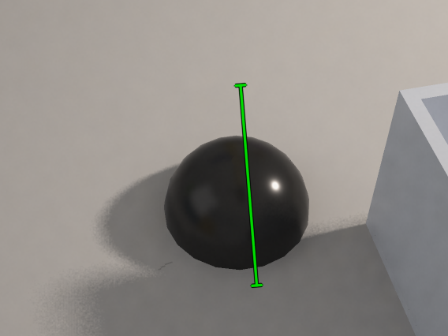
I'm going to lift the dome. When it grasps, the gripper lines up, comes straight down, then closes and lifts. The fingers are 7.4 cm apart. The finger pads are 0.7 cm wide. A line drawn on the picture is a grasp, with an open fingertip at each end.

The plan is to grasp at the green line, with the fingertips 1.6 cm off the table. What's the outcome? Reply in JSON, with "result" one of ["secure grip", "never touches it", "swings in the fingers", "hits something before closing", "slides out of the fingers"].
{"result": "slides out of the fingers"}
